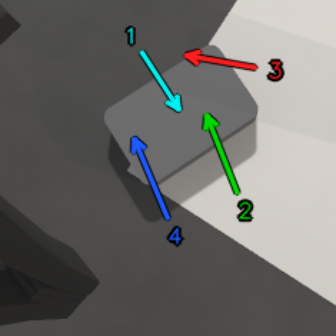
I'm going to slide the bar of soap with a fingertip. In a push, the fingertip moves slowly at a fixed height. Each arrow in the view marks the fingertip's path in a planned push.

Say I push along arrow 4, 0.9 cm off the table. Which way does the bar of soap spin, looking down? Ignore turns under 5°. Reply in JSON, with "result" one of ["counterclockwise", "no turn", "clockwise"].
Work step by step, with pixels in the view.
The push goes from (167, 218) to (134, 139).
In the view, it goes mostly up.
The center of mass is at (182, 115).
The push's line passes left of the center of mass.
Pushing up, left of the center of mass, turns it clockwise.
Answer: {"result": "clockwise"}
